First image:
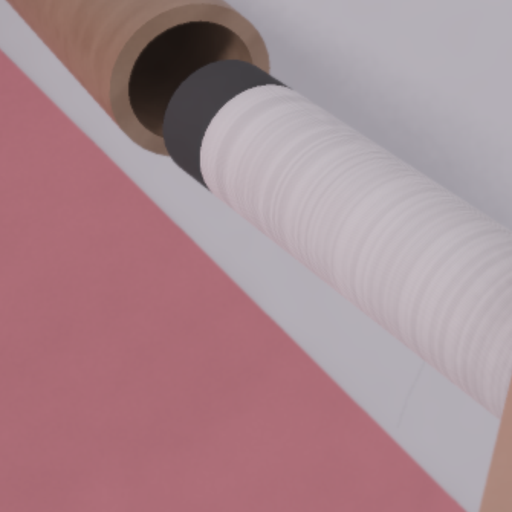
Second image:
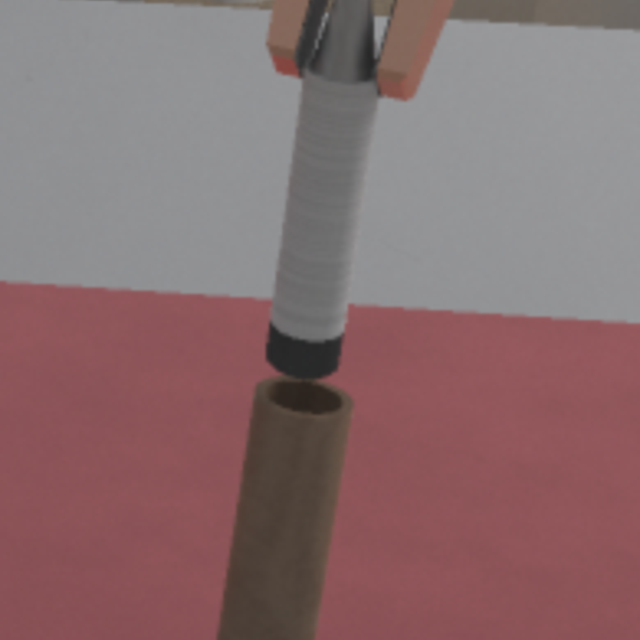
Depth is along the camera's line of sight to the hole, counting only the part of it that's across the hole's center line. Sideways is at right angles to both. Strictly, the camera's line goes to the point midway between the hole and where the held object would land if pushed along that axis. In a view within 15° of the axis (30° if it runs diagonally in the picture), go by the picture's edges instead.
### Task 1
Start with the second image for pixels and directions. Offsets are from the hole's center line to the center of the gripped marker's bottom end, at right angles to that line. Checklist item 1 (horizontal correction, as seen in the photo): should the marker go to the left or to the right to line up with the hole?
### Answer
Right
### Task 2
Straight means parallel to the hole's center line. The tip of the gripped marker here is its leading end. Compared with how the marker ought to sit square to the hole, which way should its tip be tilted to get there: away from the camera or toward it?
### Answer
Toward it
